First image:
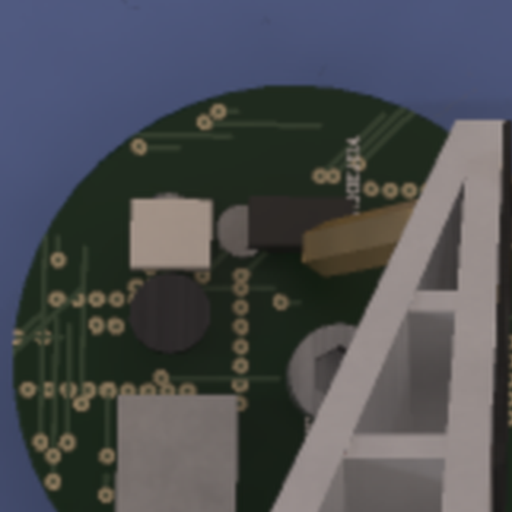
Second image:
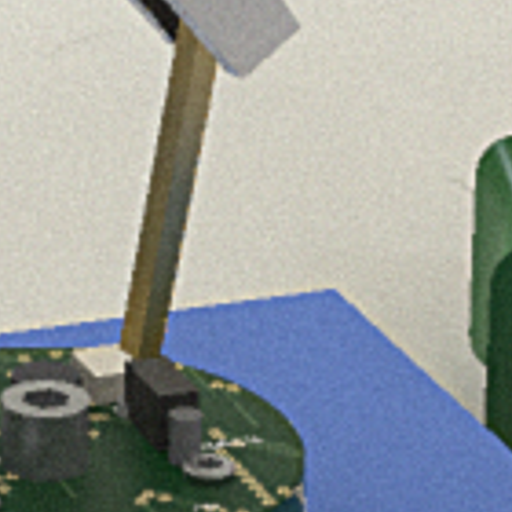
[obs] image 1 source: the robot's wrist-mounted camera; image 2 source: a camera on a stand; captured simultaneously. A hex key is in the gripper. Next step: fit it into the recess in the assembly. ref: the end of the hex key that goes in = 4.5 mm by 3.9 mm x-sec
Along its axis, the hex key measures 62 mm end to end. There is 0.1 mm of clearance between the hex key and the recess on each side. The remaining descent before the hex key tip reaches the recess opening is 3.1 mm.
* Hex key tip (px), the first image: (323, 249)
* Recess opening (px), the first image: (340, 373)
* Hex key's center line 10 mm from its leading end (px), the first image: (377, 237)
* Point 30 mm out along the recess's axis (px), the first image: (369, 348)
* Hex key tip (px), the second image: (140, 346)
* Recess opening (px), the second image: (45, 398)
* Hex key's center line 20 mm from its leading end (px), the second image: (171, 185)
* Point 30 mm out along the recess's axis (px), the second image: (48, 92)
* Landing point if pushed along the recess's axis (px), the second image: (140, 377)
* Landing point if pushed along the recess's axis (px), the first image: (321, 253)
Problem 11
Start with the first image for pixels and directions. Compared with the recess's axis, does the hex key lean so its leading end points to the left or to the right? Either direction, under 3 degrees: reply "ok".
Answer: Left
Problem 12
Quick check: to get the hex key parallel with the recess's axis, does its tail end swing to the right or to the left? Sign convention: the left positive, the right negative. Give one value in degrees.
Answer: 21
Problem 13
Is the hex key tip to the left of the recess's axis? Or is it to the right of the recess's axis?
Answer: Left
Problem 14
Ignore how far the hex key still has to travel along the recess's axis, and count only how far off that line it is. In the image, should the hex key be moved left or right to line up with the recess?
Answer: Right
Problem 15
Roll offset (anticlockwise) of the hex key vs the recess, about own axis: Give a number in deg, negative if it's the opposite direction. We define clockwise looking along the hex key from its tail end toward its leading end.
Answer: 0
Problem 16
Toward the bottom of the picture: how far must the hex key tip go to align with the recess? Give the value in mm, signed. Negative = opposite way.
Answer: 9.9
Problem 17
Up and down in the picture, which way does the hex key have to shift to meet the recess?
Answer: Down
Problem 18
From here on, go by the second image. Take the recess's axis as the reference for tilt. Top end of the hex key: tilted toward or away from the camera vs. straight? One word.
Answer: toward
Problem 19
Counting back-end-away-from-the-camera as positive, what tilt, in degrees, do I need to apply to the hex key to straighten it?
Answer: 20 degrees
